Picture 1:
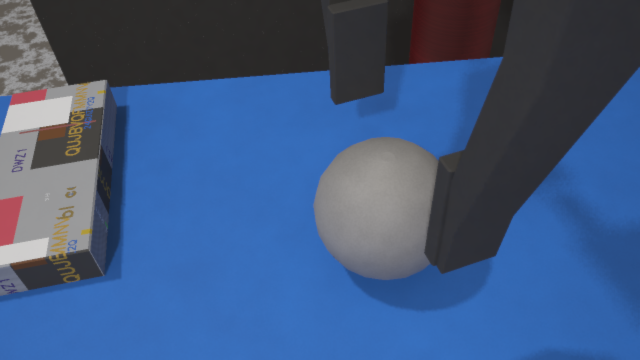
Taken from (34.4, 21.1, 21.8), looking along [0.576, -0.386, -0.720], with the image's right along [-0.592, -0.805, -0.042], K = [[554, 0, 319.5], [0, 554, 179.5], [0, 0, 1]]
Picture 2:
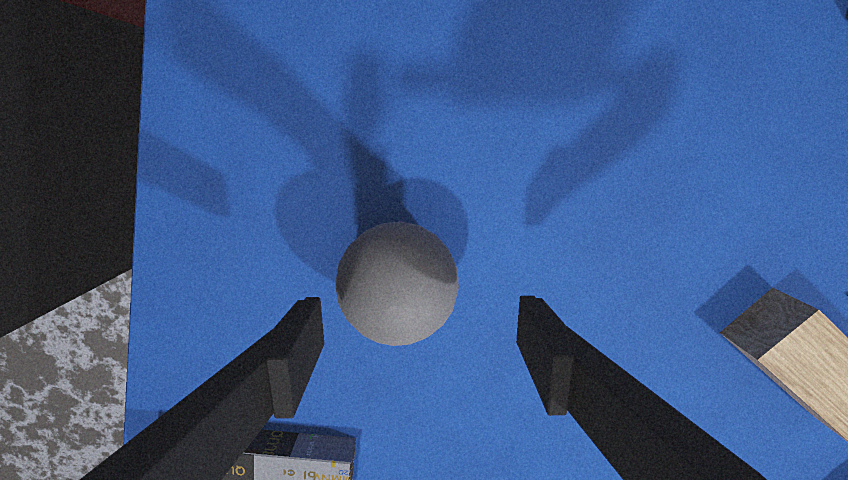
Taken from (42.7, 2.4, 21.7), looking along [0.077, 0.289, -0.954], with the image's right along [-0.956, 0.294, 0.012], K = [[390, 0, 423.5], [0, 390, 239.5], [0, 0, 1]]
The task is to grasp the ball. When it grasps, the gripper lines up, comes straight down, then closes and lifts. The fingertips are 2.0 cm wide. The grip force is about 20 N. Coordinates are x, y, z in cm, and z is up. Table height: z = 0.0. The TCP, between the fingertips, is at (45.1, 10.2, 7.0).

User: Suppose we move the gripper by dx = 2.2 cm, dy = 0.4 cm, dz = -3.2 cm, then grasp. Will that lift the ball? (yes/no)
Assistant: yes

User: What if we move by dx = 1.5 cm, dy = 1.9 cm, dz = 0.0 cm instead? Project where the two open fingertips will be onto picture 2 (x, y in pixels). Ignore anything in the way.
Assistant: (306, 367) and (493, 365)

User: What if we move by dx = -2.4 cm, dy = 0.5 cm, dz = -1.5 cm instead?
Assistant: (383, 300) and (562, 299)

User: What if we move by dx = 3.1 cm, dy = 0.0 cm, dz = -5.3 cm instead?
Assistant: (293, 288) and (440, 287)

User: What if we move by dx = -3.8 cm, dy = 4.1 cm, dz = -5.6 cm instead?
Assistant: (432, 317) and (573, 315)
